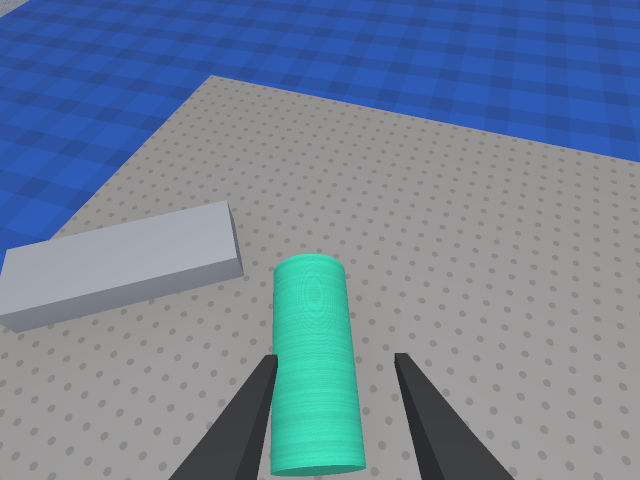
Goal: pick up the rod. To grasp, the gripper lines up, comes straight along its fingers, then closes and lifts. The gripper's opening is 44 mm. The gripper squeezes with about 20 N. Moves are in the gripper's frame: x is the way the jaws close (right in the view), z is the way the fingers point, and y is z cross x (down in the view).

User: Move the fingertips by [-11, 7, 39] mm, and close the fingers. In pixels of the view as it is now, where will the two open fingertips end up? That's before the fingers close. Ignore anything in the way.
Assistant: [267, 328] and [358, 327]

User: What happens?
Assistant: It's held firmly, and lifts cleanly.
